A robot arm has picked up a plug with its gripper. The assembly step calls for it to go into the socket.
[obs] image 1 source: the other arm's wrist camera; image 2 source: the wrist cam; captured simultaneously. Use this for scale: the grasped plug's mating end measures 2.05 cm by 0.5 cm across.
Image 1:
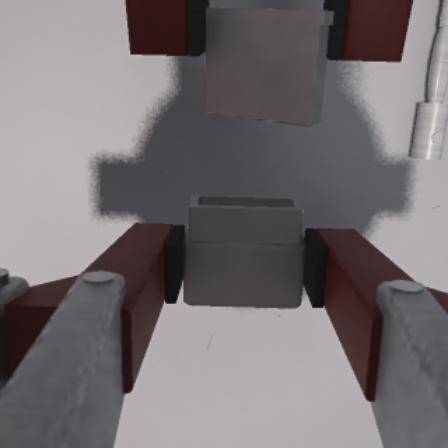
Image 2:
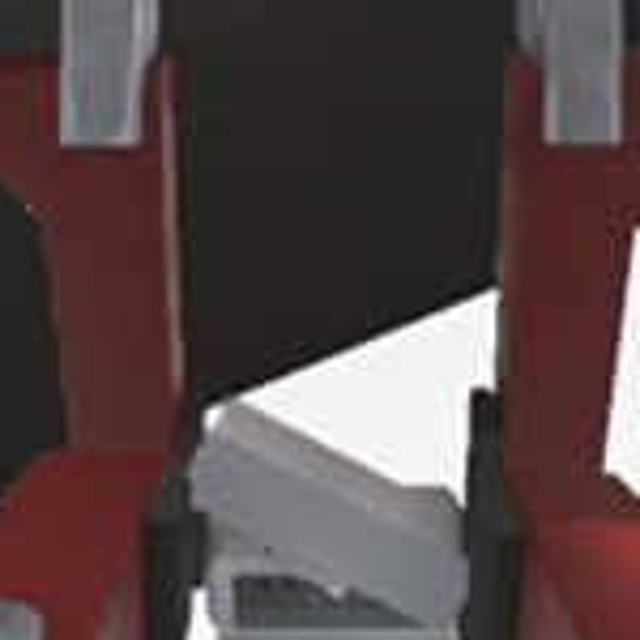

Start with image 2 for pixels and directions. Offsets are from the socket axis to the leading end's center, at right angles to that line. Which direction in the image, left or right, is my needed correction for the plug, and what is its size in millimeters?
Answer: Right, 1.7 mm
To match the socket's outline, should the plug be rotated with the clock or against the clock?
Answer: against
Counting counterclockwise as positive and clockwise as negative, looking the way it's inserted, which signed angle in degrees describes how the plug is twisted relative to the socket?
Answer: -28°
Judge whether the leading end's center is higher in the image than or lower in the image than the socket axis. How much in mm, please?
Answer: 17.8 mm higher
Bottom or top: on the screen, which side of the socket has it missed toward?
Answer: top
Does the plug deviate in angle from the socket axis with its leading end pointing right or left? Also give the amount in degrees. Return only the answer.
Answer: 0°
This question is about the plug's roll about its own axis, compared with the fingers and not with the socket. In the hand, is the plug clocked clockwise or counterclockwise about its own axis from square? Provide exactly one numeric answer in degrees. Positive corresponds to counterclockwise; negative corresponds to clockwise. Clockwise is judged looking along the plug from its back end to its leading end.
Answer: -26
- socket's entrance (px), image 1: [245, 201]
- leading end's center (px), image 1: [261, 117]
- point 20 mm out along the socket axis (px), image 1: [249, 111]
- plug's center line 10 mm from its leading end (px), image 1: [264, 58]
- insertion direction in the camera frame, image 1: [-0.02, 0.92, 0.40]
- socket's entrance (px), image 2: [339, 601]
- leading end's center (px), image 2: [326, 477]
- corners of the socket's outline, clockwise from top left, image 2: [231, 573], [448, 572], [447, 628], [232, 629]
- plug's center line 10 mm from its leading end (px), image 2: [327, 507]
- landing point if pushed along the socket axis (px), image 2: [323, 423]
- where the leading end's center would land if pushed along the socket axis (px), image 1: [255, 233]
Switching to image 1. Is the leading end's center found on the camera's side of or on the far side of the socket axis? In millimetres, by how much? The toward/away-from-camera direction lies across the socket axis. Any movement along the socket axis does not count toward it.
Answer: 17.8 mm to the camera's side
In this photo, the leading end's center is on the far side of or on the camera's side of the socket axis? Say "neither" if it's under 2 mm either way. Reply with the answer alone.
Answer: camera's side
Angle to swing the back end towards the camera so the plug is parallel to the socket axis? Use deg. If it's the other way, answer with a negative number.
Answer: 0
